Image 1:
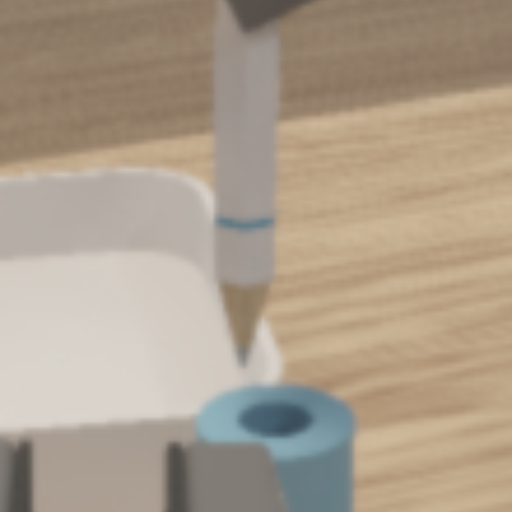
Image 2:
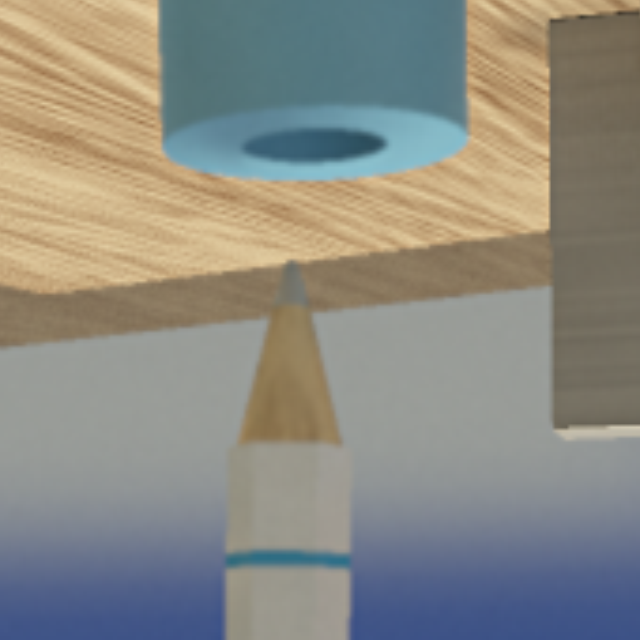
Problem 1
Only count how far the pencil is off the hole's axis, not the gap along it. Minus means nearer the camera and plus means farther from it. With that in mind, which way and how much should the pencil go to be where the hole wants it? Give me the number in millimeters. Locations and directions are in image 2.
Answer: -4.4 mm
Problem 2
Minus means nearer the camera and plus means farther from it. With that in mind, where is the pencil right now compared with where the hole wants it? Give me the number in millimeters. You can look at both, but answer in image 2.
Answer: +4.4 mm
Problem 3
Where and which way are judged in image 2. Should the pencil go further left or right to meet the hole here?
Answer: right
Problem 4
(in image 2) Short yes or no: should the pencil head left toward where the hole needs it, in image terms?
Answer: No
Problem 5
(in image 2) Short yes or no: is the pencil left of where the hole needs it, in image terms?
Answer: Yes
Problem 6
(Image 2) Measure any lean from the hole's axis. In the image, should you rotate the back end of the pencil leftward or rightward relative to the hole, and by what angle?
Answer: Rightward, 2°
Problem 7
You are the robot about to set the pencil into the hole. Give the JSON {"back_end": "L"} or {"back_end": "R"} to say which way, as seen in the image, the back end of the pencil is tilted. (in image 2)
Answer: {"back_end": "L"}
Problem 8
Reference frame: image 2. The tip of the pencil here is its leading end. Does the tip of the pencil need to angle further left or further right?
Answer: Further left
